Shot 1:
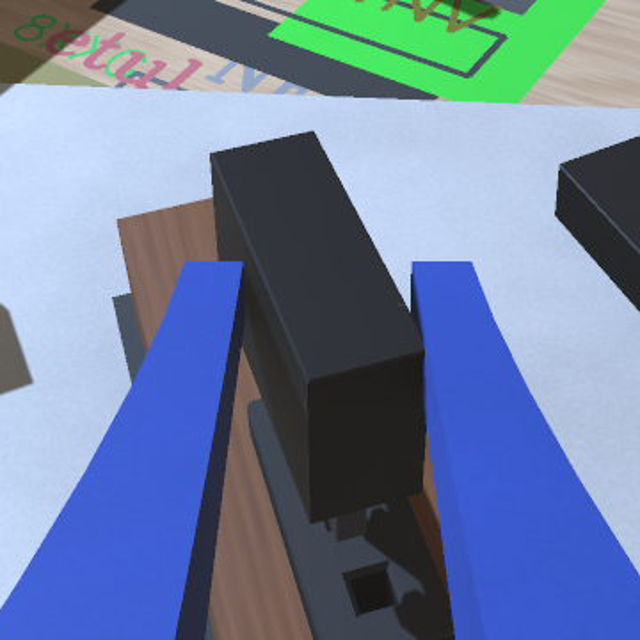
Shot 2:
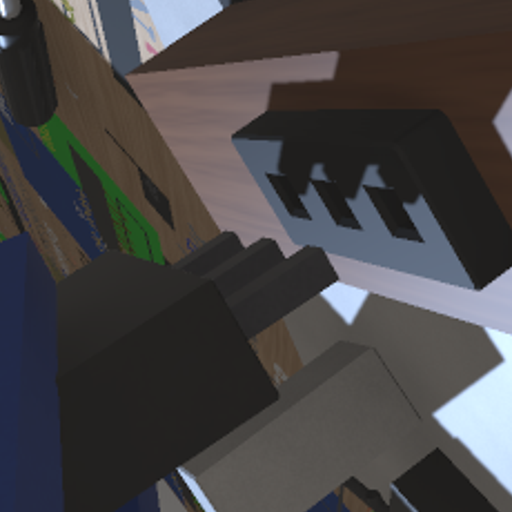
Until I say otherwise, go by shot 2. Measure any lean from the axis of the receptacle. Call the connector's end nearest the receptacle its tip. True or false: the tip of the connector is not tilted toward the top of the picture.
True

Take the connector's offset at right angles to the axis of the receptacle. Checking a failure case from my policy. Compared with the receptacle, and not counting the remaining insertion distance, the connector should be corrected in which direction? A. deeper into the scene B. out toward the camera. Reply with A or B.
B
